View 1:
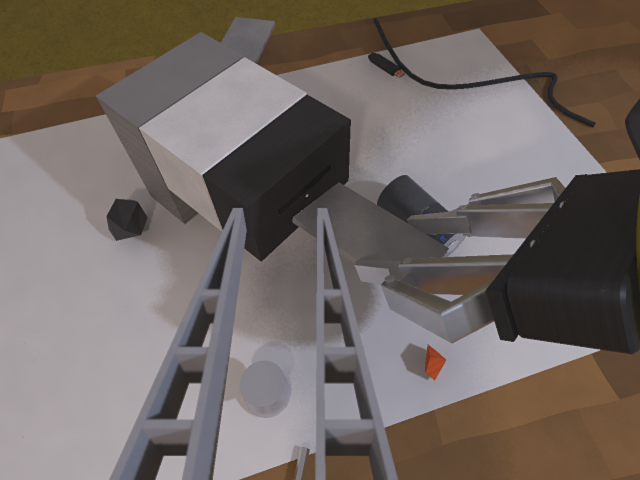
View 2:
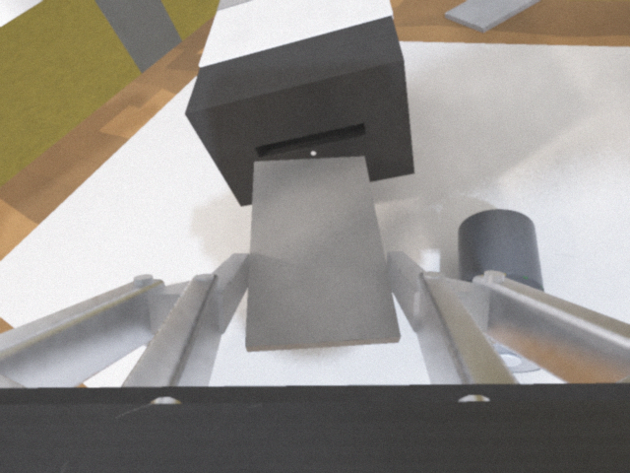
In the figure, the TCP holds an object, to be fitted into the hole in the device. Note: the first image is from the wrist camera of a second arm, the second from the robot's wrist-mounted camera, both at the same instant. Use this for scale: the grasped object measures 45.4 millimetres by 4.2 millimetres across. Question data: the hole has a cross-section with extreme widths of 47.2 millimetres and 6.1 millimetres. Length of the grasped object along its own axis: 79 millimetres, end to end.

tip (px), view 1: (316, 201)
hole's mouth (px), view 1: (306, 189)
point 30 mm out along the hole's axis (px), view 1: (344, 215)
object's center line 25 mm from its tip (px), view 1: (349, 222)
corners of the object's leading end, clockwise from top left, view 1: (292, 217), (338, 181), (337, 187), (292, 222)
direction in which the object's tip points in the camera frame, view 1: [-0.78, -0.52, 0.34]
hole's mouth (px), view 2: (309, 141)
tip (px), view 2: (309, 162)
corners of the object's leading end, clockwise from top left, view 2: (254, 161), (364, 155), (363, 163), (255, 169)
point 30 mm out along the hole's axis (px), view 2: (309, 192)
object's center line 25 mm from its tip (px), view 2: (313, 207)
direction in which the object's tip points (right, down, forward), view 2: [-0.06, -0.79, 0.61]
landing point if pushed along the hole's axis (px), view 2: (309, 148)
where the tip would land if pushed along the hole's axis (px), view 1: (305, 193)
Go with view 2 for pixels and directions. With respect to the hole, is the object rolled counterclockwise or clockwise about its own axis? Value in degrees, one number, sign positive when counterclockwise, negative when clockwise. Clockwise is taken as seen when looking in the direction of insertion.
-14
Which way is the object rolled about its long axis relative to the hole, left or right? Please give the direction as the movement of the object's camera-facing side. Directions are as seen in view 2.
right
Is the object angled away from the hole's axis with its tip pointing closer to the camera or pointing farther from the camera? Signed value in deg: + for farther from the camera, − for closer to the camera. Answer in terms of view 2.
0
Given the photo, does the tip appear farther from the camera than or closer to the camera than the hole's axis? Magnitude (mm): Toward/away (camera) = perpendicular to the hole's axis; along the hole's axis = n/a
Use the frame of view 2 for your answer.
4 mm farther
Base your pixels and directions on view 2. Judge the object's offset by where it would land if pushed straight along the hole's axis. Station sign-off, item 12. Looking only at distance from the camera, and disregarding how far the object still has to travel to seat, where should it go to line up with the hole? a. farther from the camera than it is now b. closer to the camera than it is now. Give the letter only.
b
